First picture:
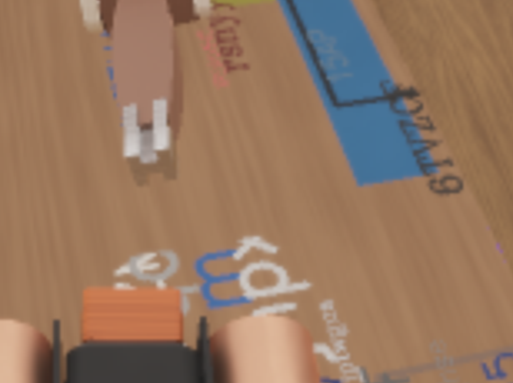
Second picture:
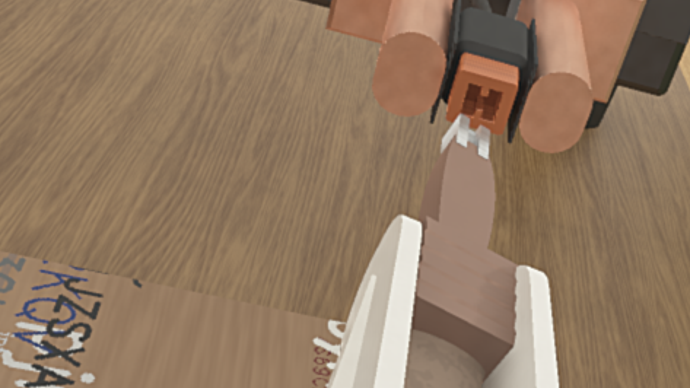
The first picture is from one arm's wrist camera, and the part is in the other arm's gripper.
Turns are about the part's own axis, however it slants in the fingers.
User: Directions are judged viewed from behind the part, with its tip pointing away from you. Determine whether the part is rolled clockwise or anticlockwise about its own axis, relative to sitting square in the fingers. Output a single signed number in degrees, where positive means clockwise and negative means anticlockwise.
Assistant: 7
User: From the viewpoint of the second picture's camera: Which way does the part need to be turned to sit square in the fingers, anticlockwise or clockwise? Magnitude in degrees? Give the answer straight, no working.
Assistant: Anticlockwise, 7°
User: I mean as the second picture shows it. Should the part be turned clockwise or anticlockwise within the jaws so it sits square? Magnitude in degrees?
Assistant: Anticlockwise, 7°
